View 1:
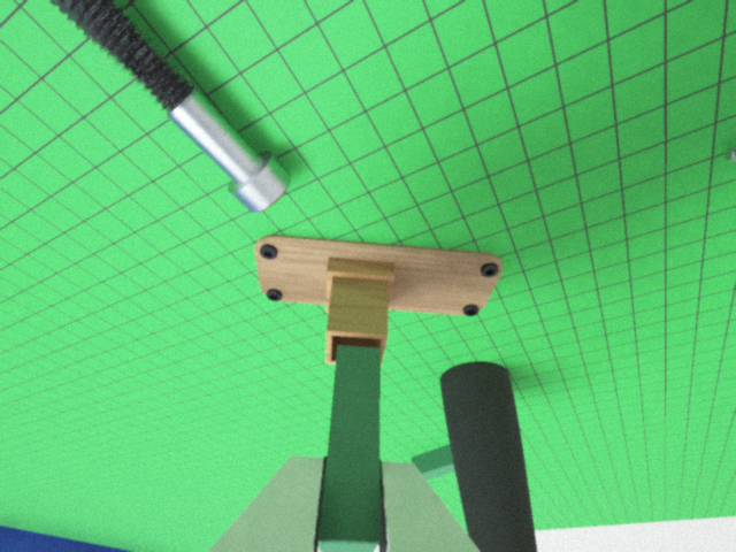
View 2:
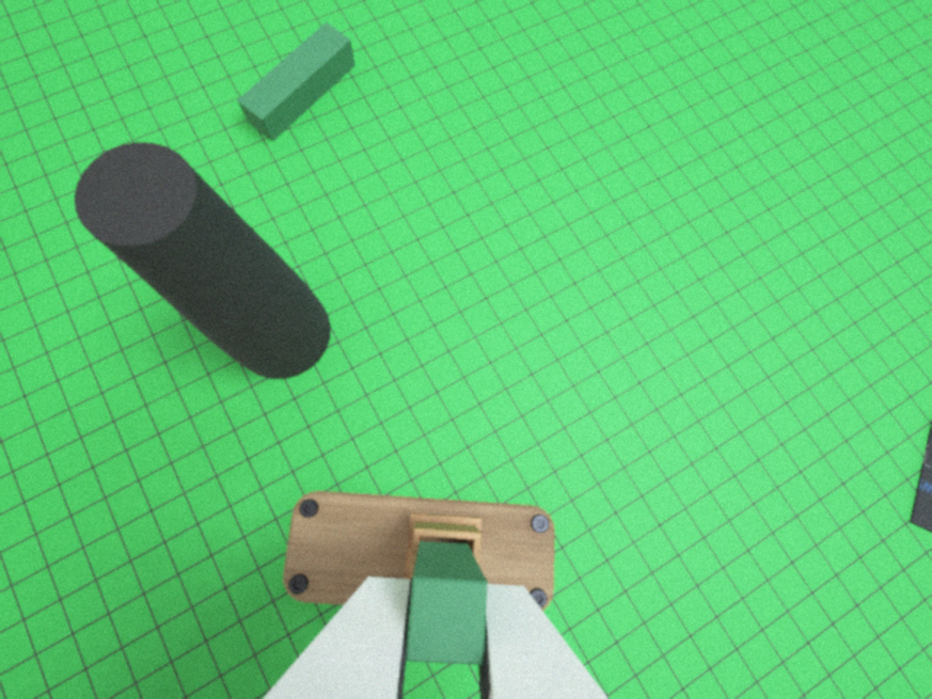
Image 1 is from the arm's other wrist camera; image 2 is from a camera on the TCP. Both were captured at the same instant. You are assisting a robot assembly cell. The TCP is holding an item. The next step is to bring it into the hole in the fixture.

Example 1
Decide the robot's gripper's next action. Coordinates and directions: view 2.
Shift the item 0.08 cm right. Then slide it straight in.
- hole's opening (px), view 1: [355, 351]
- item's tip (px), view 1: [357, 357]
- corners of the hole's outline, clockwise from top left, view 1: [332, 335], [381, 339], [376, 364], [331, 361]
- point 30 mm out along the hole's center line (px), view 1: [349, 451]
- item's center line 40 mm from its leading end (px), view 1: [349, 505]
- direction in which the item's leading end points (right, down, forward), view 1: [0.03, -0.73, 0.68]
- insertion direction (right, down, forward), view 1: [0.03, -0.73, 0.68]
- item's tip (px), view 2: [441, 568]
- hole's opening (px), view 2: [444, 567]
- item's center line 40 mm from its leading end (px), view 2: [446, 608]
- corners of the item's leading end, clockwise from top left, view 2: [419, 540], [467, 544], [464, 596], [415, 593]
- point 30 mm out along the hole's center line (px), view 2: [448, 592]
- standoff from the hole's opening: 0.22 cm
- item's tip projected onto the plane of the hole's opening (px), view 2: [441, 567]
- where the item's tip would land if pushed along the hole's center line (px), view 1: [357, 351]
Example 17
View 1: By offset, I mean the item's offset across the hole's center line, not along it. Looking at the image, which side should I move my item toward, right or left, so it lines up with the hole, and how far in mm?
Left, 0.8 mm
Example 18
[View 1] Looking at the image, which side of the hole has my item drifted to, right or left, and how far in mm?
Right, 0.8 mm
